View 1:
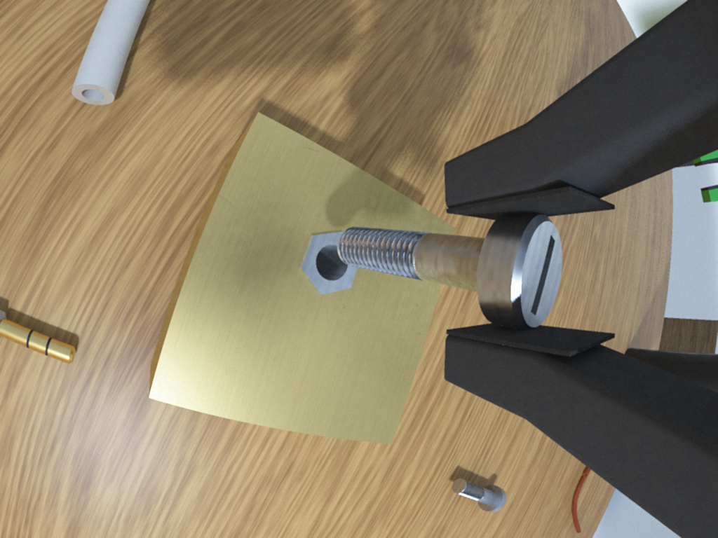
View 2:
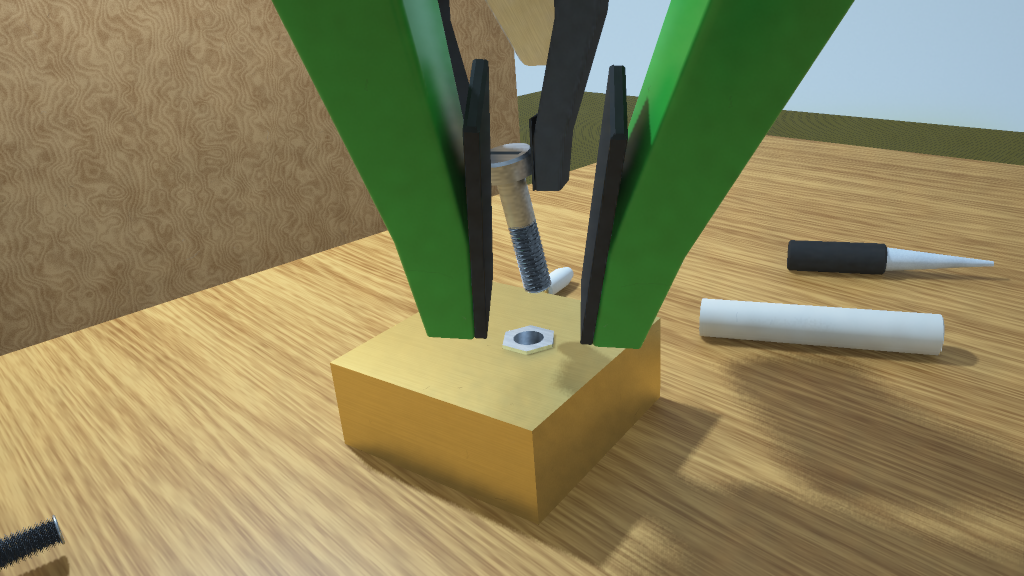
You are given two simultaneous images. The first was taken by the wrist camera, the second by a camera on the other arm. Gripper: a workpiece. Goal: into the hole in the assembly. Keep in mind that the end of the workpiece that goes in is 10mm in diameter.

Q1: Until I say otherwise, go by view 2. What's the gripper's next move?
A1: Swing the workpiece's tail end 10 degrees to the right and 5 degrees away from the viewer, pivoting on its leading end. Shift the workpiece 5 mm to the left and 3 mm toward the viewer. Then push it straight in.
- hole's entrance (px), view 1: (332, 262)
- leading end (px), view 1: (352, 246)
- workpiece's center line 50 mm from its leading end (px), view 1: (544, 274)
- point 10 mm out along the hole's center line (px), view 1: (348, 261)
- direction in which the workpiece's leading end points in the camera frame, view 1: [-0.62, -0.14, 0.77]
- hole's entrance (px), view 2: (528, 337)
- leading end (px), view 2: (538, 286)
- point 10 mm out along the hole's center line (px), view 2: (526, 312)
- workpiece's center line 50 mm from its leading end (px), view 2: (503, 153)
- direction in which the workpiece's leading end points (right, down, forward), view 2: [0.23, 0.86, 0.46]
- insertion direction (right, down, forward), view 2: [0.07, 0.92, 0.39]
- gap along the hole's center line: 18 mm
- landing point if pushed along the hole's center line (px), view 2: (541, 333)
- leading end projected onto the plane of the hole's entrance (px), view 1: (320, 249)
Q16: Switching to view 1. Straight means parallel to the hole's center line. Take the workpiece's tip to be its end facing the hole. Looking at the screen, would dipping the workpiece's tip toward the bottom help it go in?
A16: Yes
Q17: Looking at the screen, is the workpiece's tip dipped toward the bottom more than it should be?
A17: No
